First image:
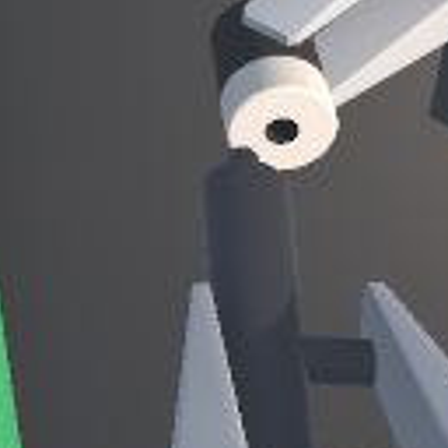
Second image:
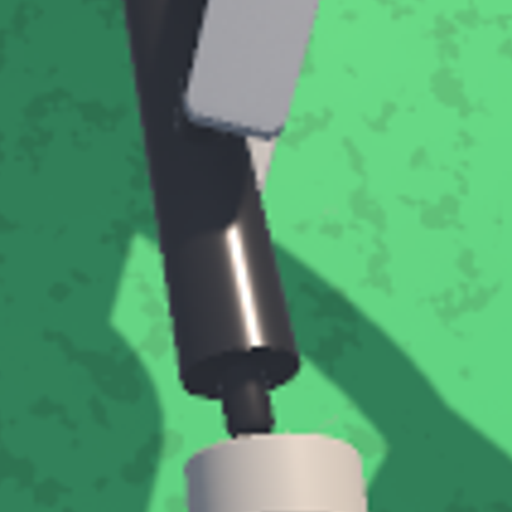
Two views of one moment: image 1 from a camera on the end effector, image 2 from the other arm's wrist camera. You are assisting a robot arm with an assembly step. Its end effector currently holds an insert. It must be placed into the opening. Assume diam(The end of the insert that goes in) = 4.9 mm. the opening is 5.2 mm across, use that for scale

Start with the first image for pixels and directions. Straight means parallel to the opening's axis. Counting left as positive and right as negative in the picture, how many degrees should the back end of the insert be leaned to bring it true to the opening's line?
-4.5°
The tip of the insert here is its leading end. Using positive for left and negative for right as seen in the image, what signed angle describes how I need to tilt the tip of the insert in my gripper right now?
4.5°
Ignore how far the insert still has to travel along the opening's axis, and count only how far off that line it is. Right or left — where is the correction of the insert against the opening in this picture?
Right
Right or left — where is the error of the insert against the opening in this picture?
Left
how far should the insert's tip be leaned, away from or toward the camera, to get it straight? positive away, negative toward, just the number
+3.7°
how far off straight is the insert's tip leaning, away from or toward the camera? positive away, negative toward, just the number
-3.7°
